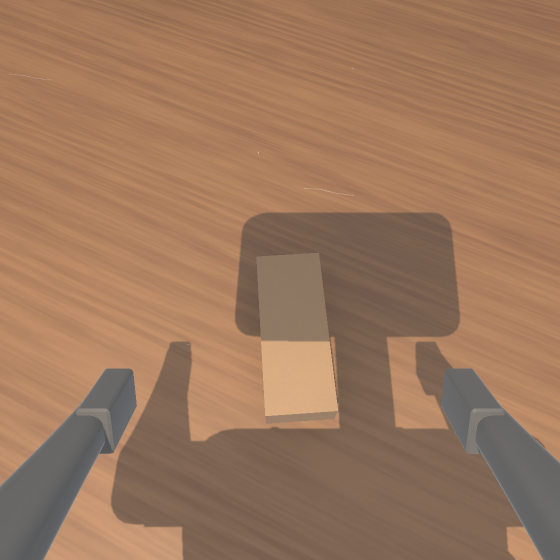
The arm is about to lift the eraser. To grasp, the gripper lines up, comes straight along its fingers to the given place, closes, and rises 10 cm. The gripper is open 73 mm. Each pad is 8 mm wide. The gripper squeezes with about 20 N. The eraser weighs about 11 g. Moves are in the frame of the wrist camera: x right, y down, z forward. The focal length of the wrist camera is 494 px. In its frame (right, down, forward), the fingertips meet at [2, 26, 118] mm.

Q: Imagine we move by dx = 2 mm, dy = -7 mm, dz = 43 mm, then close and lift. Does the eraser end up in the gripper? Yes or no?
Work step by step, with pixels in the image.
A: Open fingertips: [181, 337] and [405, 337]
Their height above the table: 10 mm
Way in: clear.
The fingers overlap it by 7 mm from their tips.
Width at the pads: 21 mm
Once gripped, the pads press on it about 5° from head-on.
Weight: about 11 g
Center of mass: [293, 334]
The pads can hold that.
Answer: Yes

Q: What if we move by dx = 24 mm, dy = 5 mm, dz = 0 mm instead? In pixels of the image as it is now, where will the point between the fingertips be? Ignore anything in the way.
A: [388, 407]

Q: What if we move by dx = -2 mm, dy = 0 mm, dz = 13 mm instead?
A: [280, 377]

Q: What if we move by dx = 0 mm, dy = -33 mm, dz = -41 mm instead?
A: [293, 230]

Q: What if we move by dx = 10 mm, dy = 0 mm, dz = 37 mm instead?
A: [319, 362]

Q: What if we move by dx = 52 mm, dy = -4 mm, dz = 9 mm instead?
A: [489, 364]

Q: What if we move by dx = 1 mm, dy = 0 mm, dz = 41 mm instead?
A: [289, 360]

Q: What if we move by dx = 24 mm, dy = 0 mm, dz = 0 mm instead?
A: [391, 388]
